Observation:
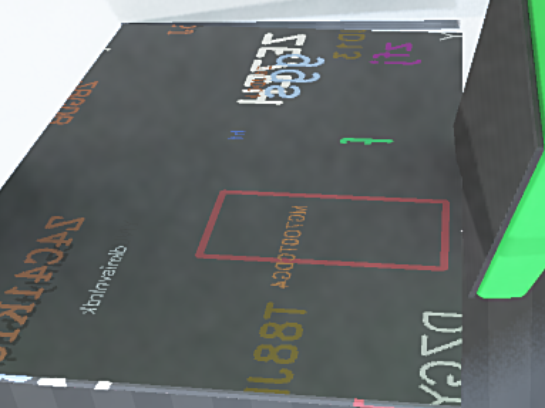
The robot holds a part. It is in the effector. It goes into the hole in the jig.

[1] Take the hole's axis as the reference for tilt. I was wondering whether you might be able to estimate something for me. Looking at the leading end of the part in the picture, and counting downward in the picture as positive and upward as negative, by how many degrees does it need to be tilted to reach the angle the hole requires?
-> +8°
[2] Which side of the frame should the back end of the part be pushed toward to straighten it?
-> Right
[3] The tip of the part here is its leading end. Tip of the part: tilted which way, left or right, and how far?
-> 6° to the right
